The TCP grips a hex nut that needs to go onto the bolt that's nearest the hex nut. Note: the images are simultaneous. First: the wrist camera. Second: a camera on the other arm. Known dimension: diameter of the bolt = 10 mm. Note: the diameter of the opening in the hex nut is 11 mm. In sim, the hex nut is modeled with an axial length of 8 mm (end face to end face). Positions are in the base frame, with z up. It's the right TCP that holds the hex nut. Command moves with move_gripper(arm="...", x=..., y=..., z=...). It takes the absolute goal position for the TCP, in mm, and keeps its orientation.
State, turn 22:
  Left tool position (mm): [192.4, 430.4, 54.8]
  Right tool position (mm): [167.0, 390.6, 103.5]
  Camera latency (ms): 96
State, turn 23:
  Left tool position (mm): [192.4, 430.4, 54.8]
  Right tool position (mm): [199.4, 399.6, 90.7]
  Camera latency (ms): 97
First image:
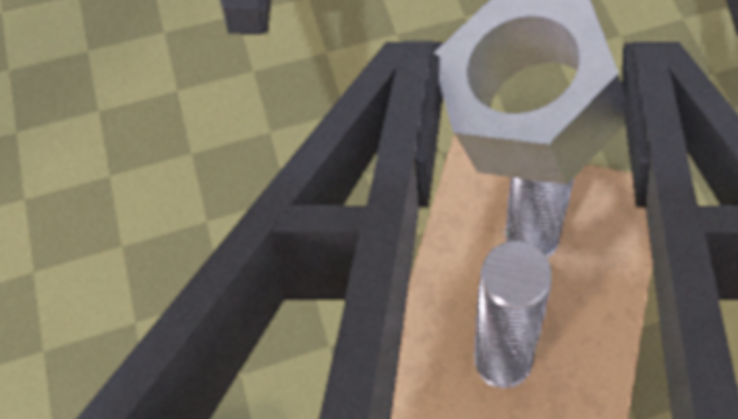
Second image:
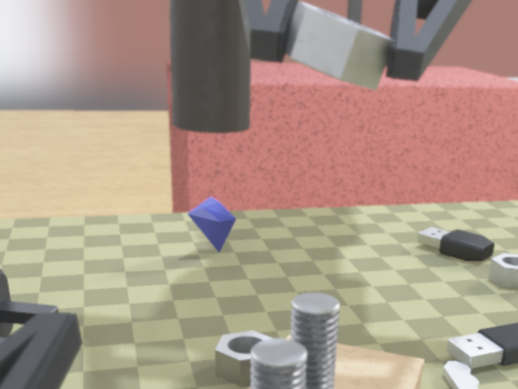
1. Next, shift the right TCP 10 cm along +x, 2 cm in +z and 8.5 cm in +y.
move_gripper(arm="right", x=299.4, y=484.6, z=110.7)
